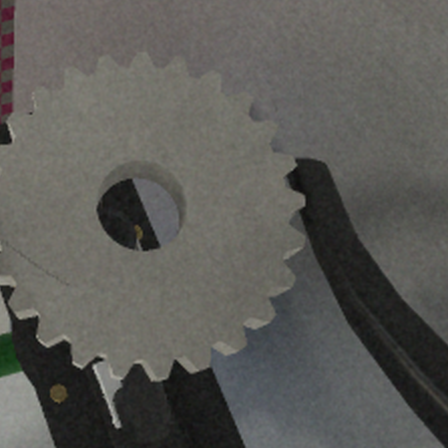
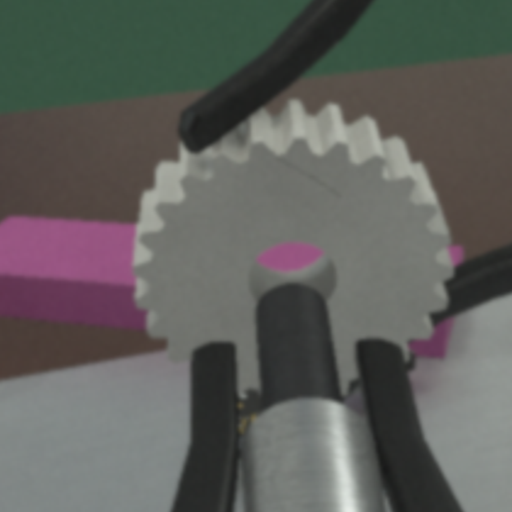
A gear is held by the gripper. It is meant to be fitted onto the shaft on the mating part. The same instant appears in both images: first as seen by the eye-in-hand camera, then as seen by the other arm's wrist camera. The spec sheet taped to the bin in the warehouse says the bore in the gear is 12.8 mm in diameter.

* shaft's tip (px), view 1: (107, 235)
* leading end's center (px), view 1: (137, 219)
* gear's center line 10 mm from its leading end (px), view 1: (140, 207)
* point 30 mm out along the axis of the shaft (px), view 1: (112, 199)
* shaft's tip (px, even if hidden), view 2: (290, 307)
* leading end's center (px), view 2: (292, 279)
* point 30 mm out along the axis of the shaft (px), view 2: (277, 194)
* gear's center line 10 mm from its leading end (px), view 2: (288, 242)
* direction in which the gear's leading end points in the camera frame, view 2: [-0.01, 0.48, -0.88]
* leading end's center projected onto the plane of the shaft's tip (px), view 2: (299, 332)
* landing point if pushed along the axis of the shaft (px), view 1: (133, 233)
